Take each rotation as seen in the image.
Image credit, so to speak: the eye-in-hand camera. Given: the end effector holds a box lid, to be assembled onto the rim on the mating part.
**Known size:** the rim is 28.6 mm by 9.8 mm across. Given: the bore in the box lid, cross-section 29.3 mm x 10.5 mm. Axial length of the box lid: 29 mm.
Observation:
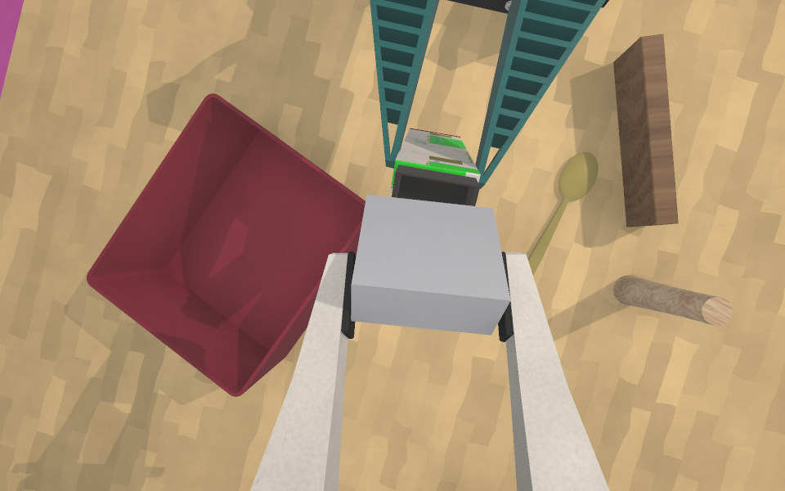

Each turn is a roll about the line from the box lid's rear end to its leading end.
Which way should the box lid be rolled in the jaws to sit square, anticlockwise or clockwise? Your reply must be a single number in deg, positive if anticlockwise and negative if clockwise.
8.6
